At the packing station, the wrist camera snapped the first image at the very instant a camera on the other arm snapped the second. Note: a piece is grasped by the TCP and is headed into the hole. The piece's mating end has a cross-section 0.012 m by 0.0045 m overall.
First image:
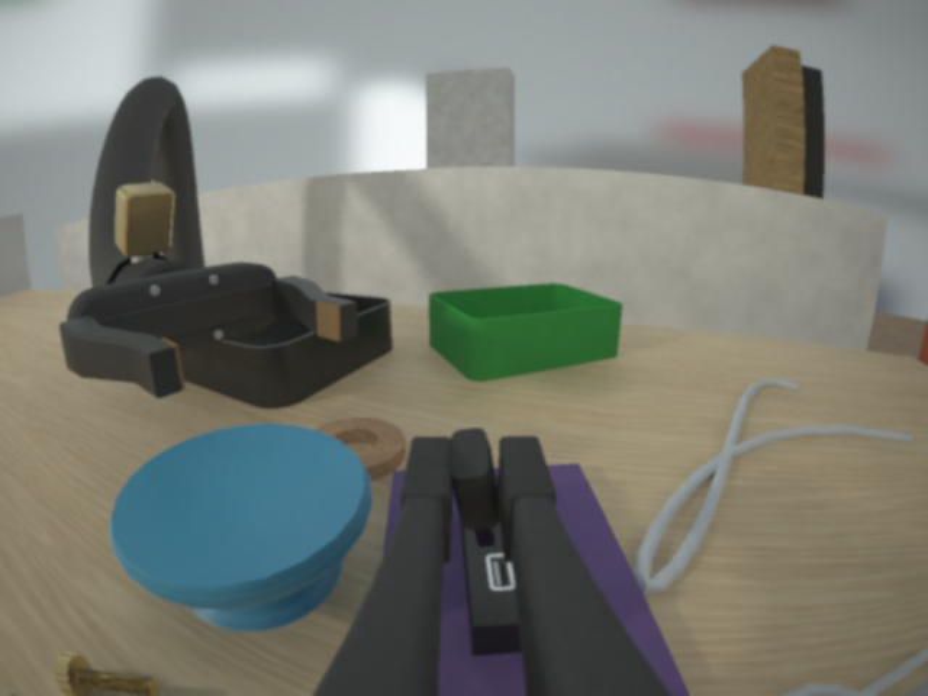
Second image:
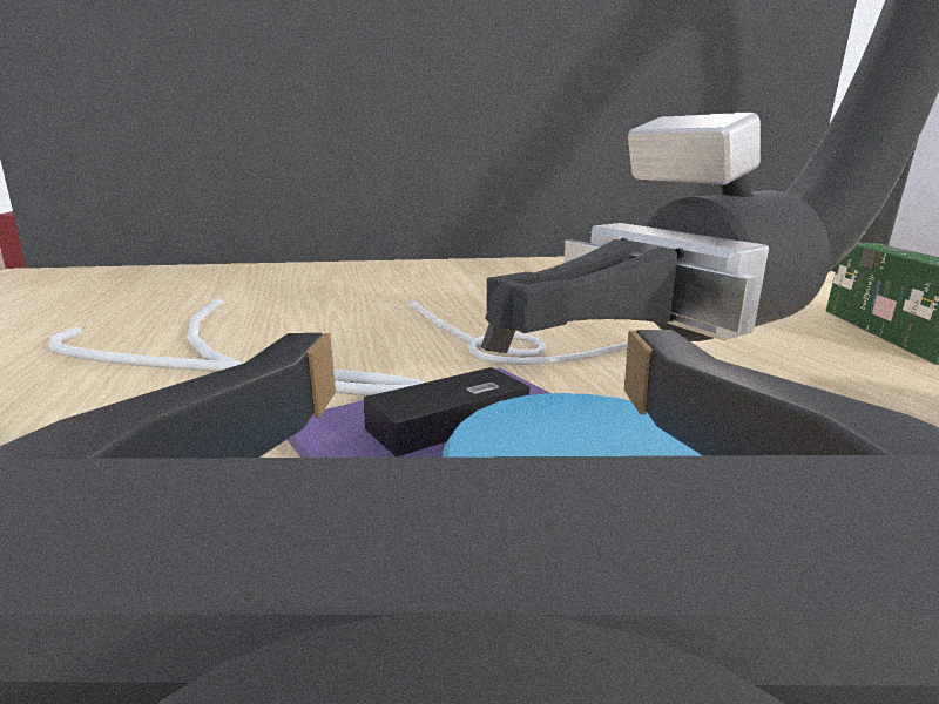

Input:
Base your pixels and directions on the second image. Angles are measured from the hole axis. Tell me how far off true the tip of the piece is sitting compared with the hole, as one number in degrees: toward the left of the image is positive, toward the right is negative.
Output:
17°
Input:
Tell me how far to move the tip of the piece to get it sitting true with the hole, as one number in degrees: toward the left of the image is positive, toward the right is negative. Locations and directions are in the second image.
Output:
-17°
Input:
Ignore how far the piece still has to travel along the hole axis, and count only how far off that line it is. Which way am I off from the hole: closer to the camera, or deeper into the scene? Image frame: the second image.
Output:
Closer to the camera.
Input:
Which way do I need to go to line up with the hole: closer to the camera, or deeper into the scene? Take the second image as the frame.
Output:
Deeper into the scene.
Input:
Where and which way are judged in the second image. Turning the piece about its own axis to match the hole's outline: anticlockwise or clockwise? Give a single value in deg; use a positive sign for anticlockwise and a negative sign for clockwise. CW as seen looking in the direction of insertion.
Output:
3
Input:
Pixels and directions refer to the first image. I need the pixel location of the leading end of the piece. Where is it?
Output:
(485, 528)
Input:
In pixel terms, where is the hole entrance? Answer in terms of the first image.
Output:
(500, 571)
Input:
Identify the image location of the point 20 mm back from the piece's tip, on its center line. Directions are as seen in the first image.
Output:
(475, 481)
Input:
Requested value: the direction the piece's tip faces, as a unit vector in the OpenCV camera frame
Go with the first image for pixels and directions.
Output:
[0.15, 0.82, 0.55]
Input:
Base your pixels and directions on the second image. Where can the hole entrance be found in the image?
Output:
(482, 387)
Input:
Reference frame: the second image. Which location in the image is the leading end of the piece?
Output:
(493, 350)
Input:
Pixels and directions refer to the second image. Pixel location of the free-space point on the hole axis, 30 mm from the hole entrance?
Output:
(485, 323)
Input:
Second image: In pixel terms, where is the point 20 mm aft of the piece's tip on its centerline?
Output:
(509, 307)
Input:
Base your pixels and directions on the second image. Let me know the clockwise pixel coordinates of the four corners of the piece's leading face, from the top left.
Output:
(480, 346), (501, 348), (507, 353), (485, 351)
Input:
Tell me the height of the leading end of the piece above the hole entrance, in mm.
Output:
19
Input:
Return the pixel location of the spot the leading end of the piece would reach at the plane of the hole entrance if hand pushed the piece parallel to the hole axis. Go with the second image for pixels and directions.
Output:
(492, 391)
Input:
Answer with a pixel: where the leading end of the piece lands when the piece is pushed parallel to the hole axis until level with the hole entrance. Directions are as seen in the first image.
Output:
(483, 576)
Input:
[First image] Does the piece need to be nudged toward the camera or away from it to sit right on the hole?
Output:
Away from it
